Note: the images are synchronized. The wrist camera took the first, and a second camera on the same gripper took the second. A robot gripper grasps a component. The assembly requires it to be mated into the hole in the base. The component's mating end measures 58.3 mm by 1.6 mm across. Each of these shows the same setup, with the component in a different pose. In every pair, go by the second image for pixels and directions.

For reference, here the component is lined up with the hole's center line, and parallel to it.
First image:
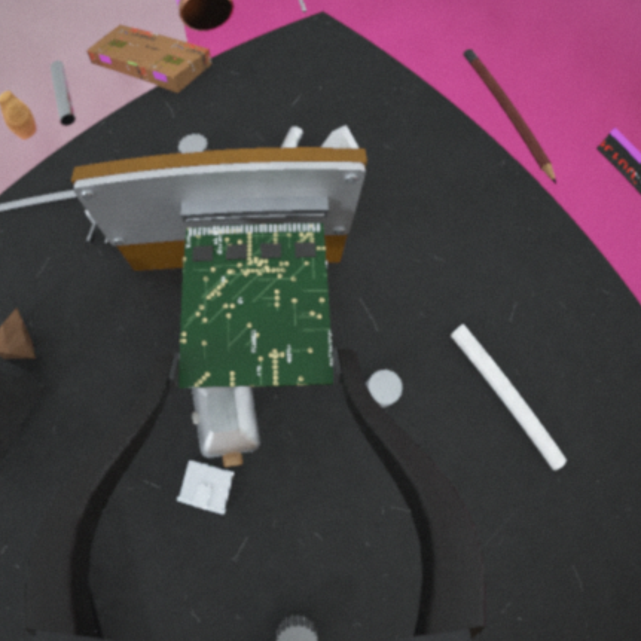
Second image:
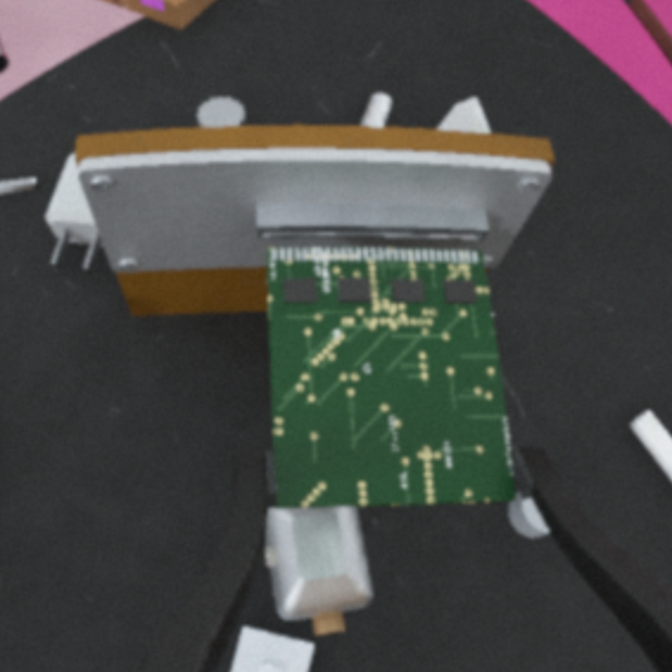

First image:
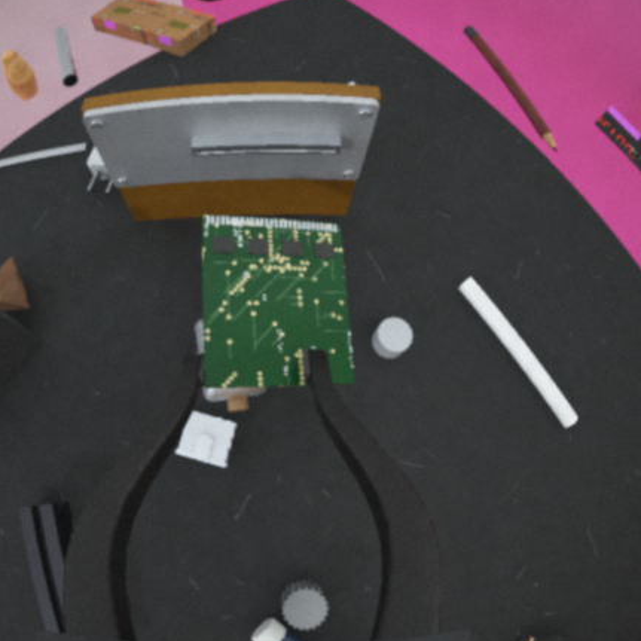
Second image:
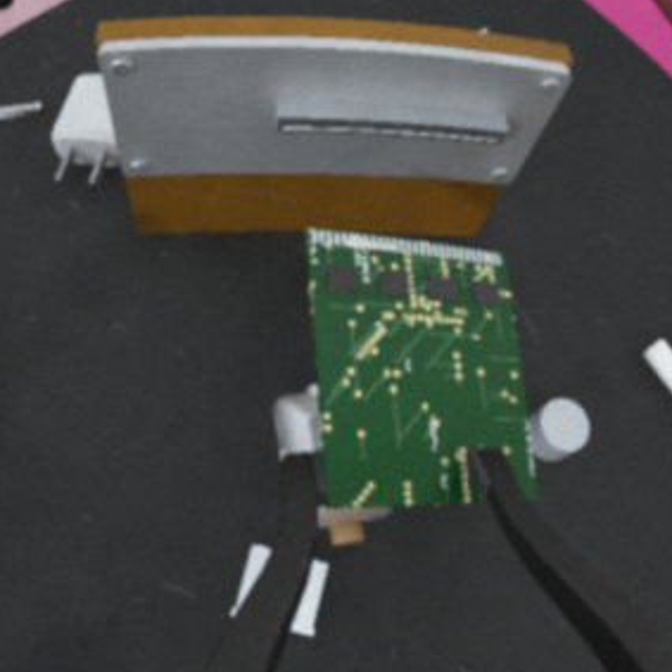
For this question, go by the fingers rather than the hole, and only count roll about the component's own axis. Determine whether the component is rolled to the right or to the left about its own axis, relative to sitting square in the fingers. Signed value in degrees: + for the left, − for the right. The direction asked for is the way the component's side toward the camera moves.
-15
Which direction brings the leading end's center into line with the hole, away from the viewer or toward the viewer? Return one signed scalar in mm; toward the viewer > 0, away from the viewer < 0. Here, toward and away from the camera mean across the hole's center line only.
11.1
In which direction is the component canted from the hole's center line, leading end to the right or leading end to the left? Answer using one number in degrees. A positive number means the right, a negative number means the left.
0
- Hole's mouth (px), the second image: (395, 129)
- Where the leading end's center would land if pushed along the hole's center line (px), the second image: (397, 153)
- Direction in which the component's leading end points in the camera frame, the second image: [-0.06, -0.99, 0.12]

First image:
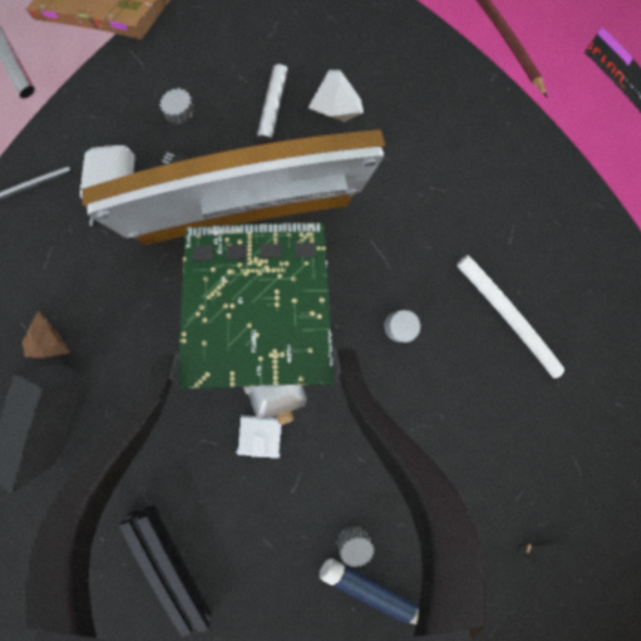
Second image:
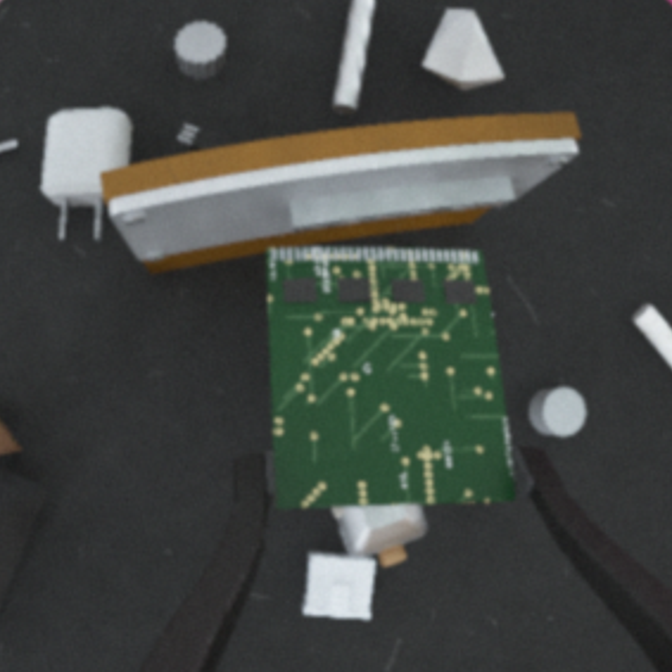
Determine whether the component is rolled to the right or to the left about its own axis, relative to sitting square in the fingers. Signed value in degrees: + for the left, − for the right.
0
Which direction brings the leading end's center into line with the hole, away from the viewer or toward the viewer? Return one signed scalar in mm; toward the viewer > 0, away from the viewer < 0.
-4.6
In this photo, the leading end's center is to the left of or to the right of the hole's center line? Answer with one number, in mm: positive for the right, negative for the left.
-9.9
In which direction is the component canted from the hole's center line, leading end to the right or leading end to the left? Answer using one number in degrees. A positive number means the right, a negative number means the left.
4
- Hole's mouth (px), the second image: (406, 213)
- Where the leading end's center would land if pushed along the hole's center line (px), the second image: (369, 216)
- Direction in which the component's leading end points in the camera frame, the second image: [-0.04, -0.98, 0.21]
